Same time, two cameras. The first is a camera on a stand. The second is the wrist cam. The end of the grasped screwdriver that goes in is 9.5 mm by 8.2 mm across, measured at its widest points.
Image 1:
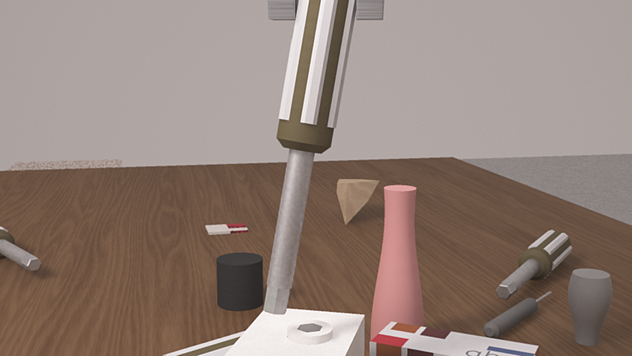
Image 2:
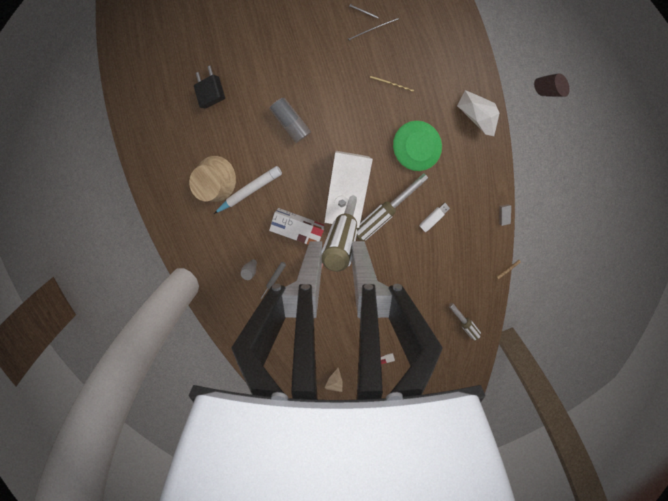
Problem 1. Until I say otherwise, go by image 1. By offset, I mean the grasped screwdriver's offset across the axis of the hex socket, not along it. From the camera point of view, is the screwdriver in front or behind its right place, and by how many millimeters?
In front, 7 mm
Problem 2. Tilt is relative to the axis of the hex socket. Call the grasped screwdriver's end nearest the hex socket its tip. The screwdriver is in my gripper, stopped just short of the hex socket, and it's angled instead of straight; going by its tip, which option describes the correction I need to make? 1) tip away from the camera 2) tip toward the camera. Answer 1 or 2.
1
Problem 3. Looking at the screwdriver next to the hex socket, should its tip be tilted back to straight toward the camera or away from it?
Its tip should be tilted back away from the camera.
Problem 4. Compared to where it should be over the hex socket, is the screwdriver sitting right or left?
left
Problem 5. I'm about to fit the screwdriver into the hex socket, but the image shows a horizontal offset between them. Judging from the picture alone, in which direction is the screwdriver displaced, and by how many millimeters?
Left, 13 mm.
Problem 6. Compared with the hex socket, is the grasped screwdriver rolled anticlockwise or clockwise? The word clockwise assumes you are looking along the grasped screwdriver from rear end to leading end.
Anticlockwise
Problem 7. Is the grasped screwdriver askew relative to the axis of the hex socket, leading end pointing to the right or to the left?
Left
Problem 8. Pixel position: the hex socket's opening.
(309, 327)
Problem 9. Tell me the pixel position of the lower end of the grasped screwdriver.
(274, 312)
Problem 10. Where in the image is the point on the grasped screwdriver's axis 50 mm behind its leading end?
(297, 179)
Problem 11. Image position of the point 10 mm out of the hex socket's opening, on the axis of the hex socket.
(309, 302)
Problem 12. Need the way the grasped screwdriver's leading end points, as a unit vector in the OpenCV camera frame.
[-0.17, 0.98, 0.06]
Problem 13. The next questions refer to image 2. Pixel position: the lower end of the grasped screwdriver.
(353, 198)
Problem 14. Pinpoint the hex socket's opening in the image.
(342, 203)
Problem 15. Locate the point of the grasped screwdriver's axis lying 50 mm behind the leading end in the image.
(347, 217)
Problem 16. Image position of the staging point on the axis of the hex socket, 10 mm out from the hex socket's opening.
(342, 205)
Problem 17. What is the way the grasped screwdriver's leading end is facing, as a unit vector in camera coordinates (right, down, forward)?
[0.16, -0.55, 0.82]
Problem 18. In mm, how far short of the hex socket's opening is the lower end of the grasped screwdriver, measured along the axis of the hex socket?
9 mm
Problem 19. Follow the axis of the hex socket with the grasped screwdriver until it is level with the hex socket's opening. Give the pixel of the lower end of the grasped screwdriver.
(352, 196)
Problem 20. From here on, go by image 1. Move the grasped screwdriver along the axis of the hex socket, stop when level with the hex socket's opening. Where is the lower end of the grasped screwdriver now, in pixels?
(274, 334)
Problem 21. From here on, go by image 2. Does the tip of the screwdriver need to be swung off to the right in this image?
No.
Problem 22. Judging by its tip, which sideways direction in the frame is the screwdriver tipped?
Right
